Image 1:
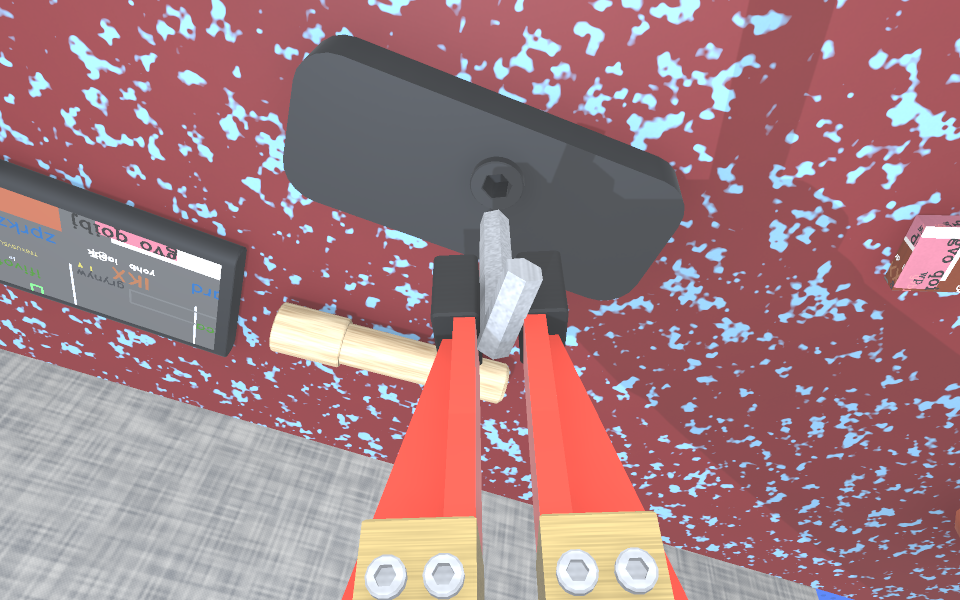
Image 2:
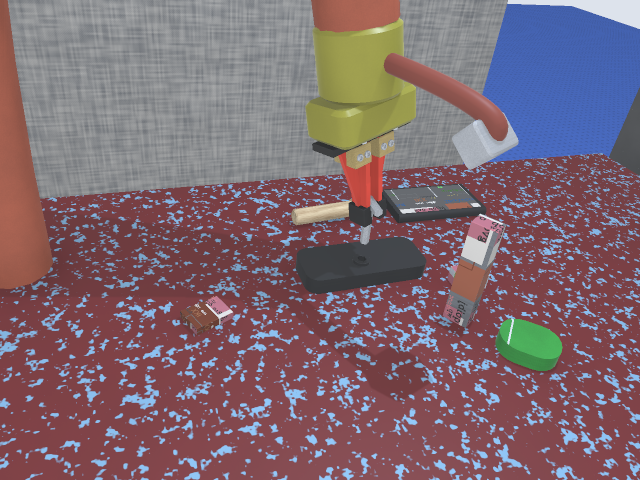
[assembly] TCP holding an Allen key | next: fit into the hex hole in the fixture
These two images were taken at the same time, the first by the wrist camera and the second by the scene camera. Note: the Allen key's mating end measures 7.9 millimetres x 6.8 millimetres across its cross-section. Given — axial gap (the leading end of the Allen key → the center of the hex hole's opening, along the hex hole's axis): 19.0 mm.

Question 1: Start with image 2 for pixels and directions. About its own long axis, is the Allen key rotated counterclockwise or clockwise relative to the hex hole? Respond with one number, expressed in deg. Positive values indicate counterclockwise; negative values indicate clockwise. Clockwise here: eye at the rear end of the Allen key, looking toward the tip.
3
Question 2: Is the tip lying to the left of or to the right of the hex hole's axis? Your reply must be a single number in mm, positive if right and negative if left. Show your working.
Tip at (364, 242), hex hole at (361, 258)
Gap along the axis ≈ 19.0 mm
Pushed straight in, it lands at (361, 259)
Its miss has a component of 0.4 px left
Scale that way ≈ 1.1 px/mm
Offset = 0.4 / 1.1 = 0.4 mm
Answer: -0.4
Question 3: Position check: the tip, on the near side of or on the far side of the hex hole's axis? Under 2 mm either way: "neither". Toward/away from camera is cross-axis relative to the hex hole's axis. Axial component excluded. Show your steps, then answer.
Image 2: tip at (364, 242), hex hole at (361, 258)
Image 1: tip at (494, 221), hex hole at (496, 186)
Let g be the gap along the axis, d the offset away from image 2's camera, and s the offset to the right in image 2
s ≈ -0.3 mm
In image 2 it looks 14.7 mm out along the axis: 0.81 g + 0.58 d = 14.7
In image 1 it looks 1.1 mm across the axis (right is positive): -0.64 d - 0.77 s = 1.1
Solving: g = 19.1 mm, d = -1.4 mm
Answer: neither
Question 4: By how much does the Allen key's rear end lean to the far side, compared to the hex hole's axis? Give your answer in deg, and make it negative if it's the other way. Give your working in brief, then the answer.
If it were straight, the Allen key would be seen about 56° from end-on
It's seen about 48° from end-on
Its rear end leans 56 - 48 = 8° to the near side, so its tip points to the far side
Answer: -8
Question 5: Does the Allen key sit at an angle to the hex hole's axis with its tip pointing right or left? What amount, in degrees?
1° right
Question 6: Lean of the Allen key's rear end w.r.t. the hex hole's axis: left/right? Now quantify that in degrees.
1° left
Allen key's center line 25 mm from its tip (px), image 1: (496, 274)
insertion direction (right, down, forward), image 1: [0.12, -0.66, 0.75]
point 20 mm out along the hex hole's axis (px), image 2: (364, 240)
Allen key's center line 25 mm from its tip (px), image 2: (367, 220)
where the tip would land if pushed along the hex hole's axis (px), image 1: (500, 185)
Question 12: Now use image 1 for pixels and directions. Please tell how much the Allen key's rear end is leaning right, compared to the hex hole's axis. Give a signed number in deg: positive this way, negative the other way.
6
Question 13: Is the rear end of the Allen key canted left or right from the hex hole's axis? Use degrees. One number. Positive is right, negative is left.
6
